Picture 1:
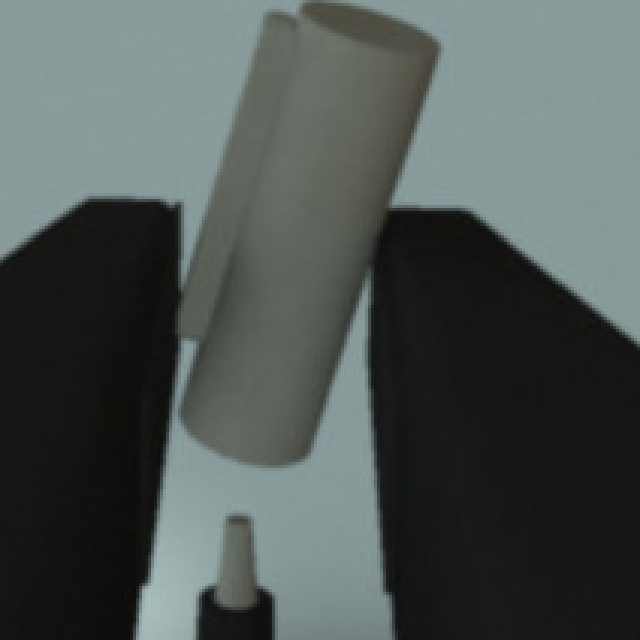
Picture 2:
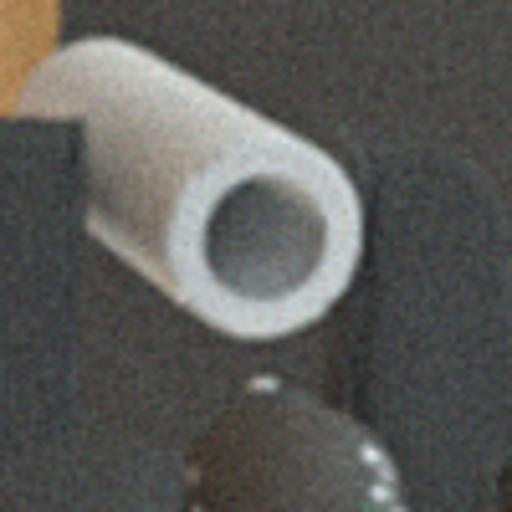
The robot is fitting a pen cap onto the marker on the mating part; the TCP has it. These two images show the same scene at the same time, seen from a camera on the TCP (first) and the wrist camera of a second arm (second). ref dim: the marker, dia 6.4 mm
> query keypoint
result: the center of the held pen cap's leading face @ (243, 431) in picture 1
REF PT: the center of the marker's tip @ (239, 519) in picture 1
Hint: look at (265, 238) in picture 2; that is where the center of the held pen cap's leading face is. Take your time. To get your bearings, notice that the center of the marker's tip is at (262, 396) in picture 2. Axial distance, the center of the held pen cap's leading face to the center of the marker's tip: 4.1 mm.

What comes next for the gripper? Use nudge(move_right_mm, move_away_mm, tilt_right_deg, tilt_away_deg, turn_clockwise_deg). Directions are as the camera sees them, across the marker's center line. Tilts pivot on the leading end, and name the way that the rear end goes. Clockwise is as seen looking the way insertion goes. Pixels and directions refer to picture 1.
nudge(-0.2, -7.5, -14, 6, 0)
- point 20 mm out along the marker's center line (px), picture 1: (247, 261)
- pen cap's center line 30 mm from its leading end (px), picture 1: (353, 80)
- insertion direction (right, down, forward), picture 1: [-0.03, 0.99, 0.16]
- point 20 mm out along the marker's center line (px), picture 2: (240, 276)
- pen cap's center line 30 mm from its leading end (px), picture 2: (114, 138)
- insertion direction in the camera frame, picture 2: [0.06, 0.29, -0.95]
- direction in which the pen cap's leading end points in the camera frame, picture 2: [0.30, 0.20, -0.93]
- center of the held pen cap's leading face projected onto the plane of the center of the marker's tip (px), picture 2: (270, 262)
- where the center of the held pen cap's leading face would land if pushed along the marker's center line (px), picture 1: (242, 481)

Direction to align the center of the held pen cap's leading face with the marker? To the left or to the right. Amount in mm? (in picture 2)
left, 1.8 mm

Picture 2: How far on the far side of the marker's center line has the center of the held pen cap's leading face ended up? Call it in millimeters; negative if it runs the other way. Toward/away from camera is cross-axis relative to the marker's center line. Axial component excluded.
-7.3
